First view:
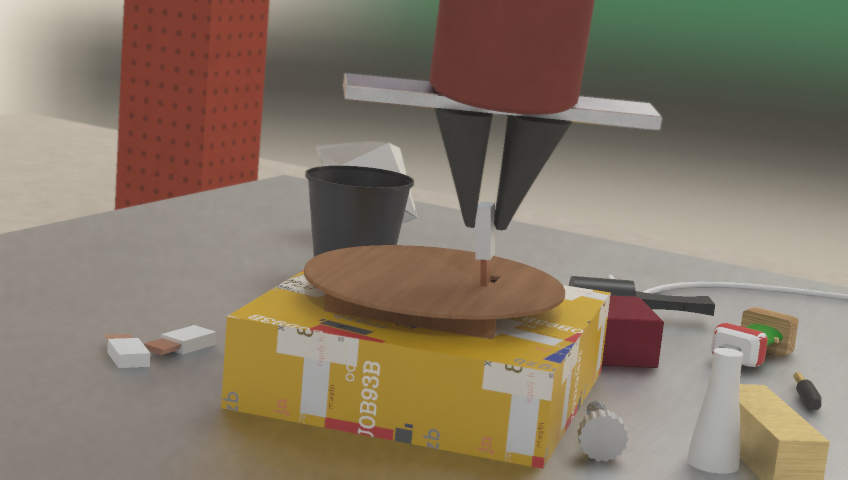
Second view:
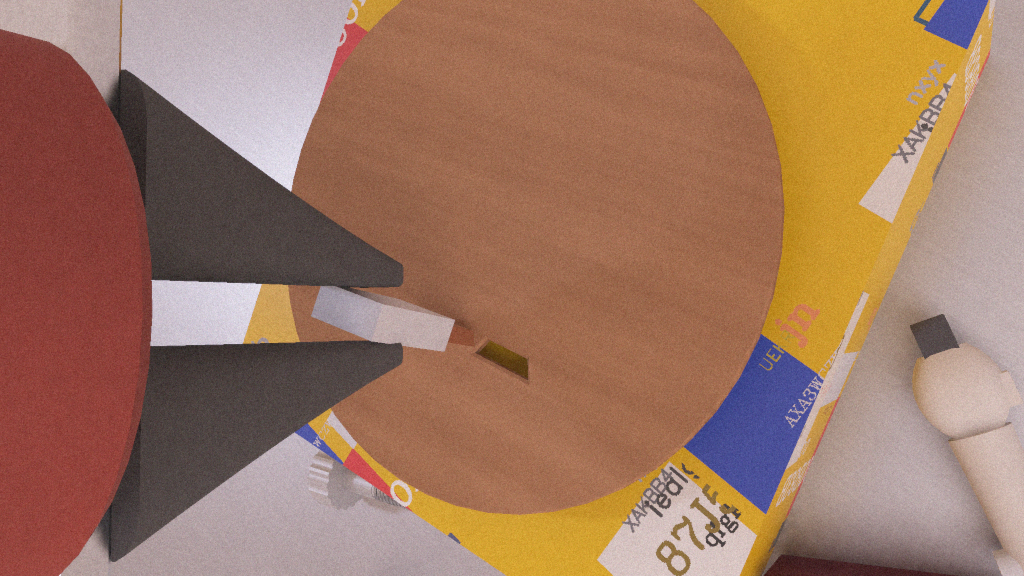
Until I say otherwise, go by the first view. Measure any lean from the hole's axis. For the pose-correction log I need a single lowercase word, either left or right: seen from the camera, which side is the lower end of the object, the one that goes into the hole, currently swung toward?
right
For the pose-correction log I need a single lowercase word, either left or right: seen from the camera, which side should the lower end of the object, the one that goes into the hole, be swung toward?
left
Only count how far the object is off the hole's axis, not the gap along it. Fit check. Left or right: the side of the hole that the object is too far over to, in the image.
Left
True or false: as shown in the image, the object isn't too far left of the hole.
False
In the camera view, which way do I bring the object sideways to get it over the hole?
To the right
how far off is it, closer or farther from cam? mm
closer, 12.0 mm
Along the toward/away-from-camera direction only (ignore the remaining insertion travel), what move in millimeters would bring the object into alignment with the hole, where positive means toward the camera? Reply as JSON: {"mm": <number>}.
{"mm": -12.0}
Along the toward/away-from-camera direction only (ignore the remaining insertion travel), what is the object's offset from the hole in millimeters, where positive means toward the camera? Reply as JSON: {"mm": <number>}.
{"mm": 12.0}
